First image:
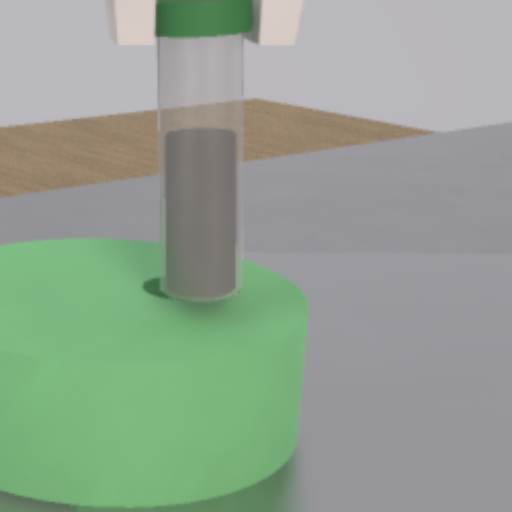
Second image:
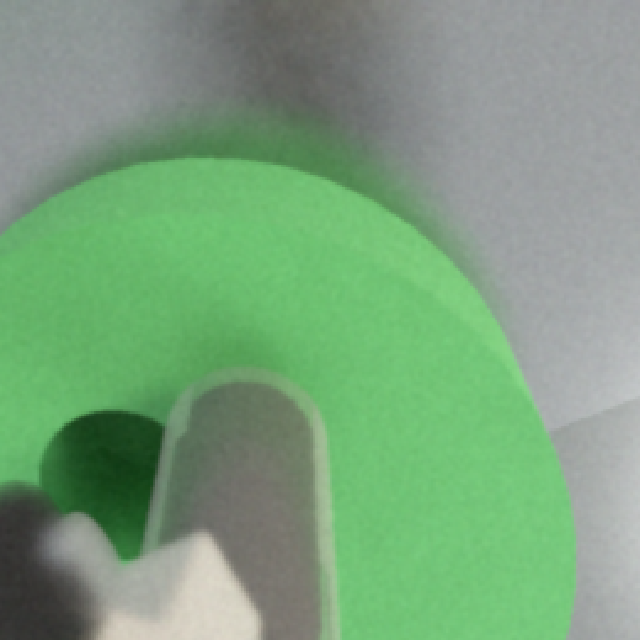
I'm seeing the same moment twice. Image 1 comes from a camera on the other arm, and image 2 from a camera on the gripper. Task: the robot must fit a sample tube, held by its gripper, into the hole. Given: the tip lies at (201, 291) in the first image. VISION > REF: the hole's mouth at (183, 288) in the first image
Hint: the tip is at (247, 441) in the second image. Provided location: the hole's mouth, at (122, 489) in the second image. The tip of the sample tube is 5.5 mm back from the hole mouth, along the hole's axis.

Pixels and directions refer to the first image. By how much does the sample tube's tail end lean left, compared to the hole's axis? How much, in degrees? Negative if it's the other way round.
3.3
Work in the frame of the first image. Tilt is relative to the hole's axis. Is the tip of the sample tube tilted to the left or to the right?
The tip is tilted to the right.
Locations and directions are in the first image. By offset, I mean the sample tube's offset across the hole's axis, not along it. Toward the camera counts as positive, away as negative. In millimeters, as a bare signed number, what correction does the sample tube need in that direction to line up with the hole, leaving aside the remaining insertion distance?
-19
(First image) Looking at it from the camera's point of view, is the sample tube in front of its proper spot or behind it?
front
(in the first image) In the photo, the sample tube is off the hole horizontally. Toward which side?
The right side
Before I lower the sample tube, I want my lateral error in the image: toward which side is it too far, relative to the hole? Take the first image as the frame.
The right.
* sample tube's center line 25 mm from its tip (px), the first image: (200, 196)
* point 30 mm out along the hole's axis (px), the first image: (188, 180)
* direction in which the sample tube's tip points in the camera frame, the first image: [0.06, 0.96, 0.29]
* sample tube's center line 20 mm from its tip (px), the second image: (242, 519)
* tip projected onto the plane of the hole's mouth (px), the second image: (249, 425)
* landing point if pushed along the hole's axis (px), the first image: (199, 311)
